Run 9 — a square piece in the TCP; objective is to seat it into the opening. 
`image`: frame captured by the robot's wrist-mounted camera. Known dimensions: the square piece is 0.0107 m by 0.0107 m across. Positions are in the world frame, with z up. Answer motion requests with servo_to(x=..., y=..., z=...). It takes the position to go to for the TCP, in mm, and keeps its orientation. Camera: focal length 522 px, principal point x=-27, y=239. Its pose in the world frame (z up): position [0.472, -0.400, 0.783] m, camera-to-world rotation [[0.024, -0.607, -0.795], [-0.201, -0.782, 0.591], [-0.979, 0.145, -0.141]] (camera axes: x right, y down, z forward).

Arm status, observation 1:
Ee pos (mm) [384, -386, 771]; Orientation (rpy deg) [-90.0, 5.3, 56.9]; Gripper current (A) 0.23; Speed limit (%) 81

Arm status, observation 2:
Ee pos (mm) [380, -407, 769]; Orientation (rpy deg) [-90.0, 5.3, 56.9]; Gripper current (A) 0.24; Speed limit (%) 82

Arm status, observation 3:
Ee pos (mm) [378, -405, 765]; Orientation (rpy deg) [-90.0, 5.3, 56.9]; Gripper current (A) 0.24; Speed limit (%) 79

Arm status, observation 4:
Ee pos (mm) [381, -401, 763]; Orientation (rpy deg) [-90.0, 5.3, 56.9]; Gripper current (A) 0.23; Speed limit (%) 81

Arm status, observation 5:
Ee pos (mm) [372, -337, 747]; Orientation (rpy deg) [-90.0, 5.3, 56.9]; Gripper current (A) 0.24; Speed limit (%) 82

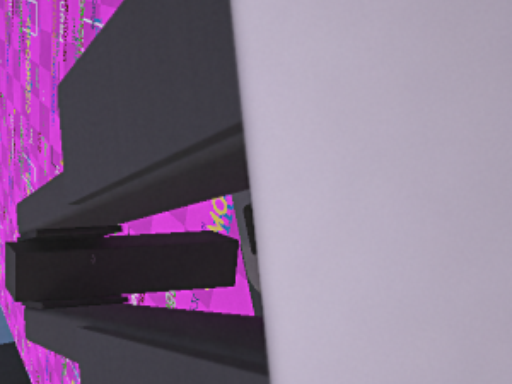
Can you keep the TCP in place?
servo_to(x=372, y=-337, z=747)
